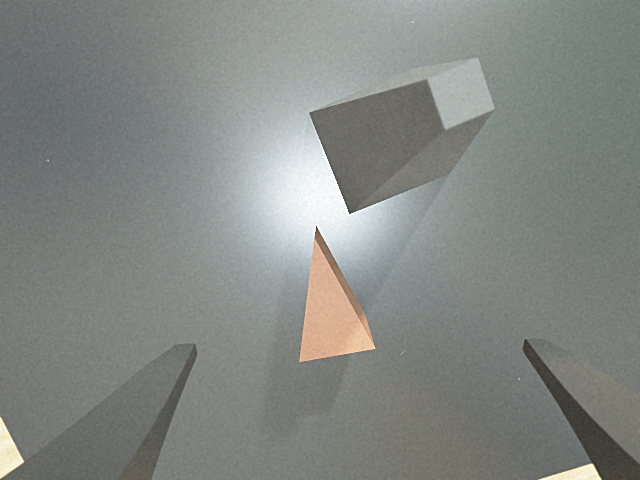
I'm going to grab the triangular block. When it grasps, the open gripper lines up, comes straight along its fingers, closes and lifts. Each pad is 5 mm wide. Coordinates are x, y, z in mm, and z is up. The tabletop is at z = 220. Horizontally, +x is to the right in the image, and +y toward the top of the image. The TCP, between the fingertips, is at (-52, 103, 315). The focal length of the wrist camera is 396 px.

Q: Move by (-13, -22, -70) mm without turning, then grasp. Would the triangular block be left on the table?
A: No.
